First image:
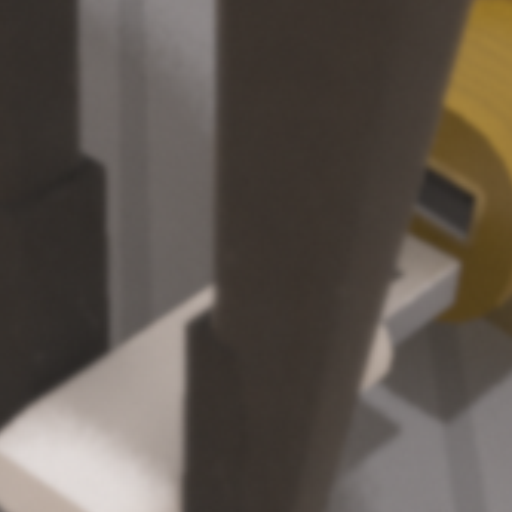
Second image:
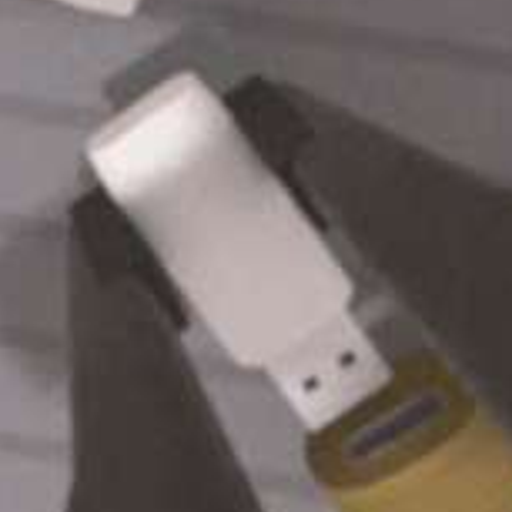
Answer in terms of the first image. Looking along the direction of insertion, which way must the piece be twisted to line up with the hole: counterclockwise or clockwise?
clockwise
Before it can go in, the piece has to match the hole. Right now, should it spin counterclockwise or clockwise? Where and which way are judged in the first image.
clockwise
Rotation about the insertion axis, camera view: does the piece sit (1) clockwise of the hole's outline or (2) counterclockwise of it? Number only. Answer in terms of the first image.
2
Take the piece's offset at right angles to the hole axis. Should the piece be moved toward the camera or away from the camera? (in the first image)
toward the camera
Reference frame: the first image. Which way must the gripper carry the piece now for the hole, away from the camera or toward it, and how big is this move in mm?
Toward the camera, 1.8 mm.
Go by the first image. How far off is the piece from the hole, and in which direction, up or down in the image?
4.3 mm down
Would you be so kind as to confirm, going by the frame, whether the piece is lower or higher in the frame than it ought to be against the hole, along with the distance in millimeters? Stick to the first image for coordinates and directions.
Lower, 4.3 mm
